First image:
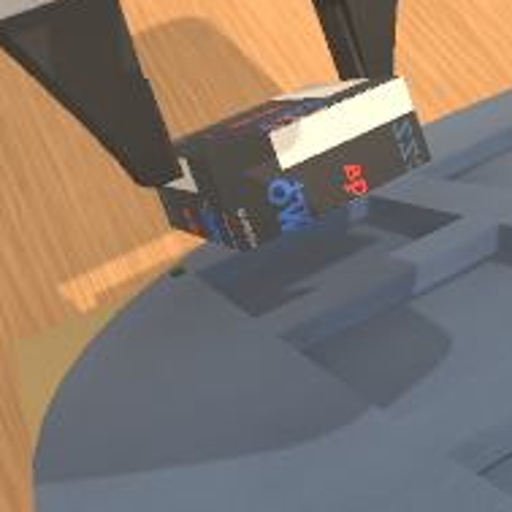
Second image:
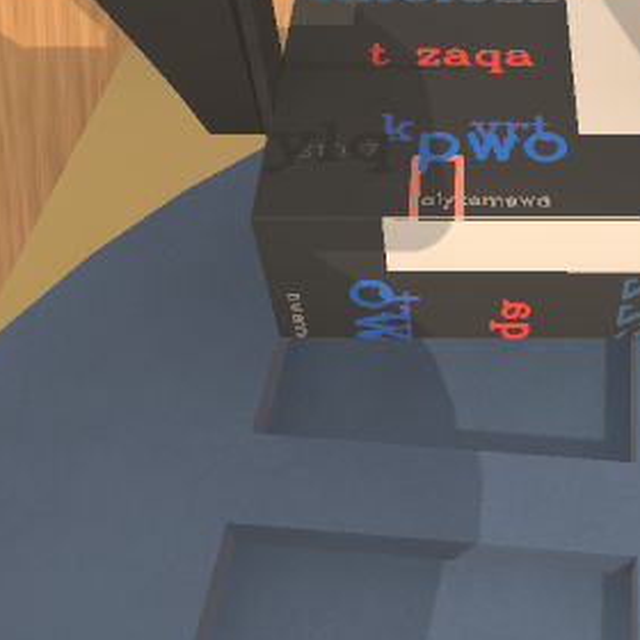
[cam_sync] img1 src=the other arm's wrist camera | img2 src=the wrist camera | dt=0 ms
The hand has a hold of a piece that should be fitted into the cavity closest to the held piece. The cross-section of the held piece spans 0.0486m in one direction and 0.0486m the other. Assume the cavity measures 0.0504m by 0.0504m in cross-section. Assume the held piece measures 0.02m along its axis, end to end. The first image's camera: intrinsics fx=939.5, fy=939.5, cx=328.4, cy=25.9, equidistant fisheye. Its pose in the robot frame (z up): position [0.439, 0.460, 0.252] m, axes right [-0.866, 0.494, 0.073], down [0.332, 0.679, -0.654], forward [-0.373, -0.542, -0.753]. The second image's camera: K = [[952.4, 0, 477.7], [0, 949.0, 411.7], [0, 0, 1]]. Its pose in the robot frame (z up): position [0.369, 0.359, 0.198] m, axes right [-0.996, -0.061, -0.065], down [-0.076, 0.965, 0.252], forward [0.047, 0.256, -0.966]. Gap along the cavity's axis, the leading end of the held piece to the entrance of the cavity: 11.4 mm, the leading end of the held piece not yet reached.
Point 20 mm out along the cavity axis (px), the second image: [460, 199]
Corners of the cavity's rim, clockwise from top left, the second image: [321, 177], [634, 197], [636, 463], [251, 433]
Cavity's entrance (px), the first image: [319, 248]
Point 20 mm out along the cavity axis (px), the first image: [289, 168]
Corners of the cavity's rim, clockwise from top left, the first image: [192, 273], [368, 194], [465, 216], [254, 318]
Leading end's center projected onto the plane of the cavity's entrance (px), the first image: [310, 241]
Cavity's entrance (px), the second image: [461, 303]
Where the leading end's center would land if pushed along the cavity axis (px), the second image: [474, 264]
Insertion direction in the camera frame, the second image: [-0.01, 0.58, 0.81]
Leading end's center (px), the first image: [294, 197]
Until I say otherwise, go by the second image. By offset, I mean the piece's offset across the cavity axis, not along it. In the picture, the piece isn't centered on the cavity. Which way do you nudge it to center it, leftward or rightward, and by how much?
Leftward, 2 mm
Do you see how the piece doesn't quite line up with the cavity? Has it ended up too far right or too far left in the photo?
It's ended up too far right.
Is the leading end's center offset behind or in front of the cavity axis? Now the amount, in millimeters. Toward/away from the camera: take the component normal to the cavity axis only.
Behind, 8 mm
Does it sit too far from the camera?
Yes.
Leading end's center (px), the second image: [474, 206]
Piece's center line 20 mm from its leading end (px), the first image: [265, 118]
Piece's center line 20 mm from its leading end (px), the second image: [474, 84]
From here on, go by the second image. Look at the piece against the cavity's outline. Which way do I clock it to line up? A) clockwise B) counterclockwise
A
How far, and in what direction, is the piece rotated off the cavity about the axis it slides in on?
5 degrees counterclockwise
